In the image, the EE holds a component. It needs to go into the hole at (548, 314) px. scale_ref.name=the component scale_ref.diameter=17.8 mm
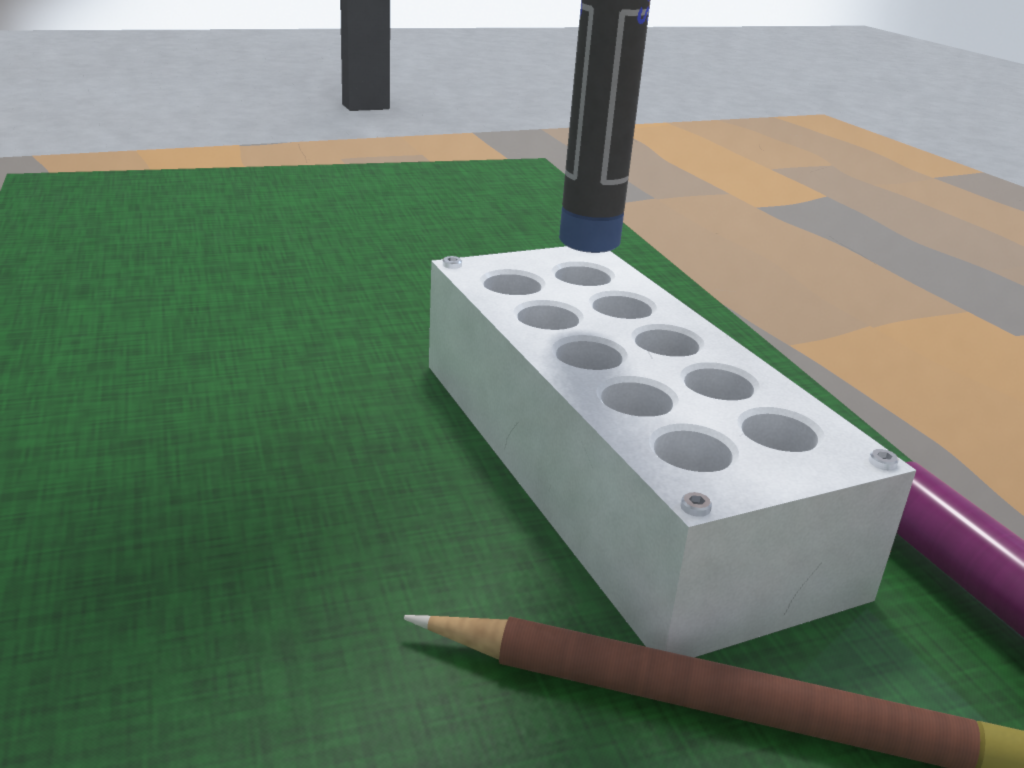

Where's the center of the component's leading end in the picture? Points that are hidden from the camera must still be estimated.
[589, 242]

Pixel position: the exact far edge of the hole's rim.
[550, 301]

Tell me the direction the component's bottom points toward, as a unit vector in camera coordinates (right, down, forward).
[-0.06, 0.87, 0.48]

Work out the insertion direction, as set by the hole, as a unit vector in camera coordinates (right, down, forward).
[-0.06, 0.87, 0.48]

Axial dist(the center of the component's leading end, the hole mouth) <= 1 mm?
no

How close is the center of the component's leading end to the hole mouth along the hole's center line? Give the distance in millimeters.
26.7 mm

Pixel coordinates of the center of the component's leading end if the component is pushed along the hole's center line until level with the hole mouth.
[580, 326]

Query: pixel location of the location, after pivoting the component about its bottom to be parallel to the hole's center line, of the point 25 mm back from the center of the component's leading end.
[598, 157]

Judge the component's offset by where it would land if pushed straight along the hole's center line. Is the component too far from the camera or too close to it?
Too close to the camera, by 6.2 mm.

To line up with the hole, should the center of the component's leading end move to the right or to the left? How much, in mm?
left, 10.0 mm

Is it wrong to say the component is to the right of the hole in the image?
No

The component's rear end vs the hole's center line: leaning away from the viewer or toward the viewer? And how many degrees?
0°
